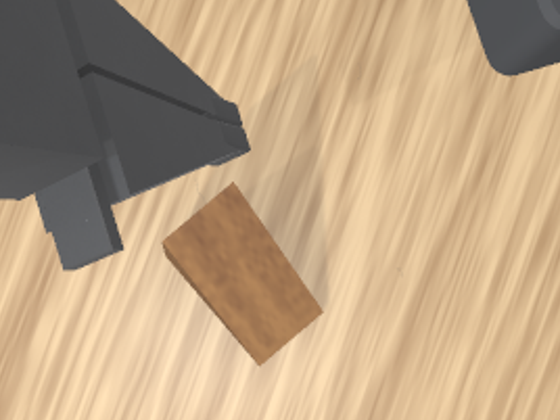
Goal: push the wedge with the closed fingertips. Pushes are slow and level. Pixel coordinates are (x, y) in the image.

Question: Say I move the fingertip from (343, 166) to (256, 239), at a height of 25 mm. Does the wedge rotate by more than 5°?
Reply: No
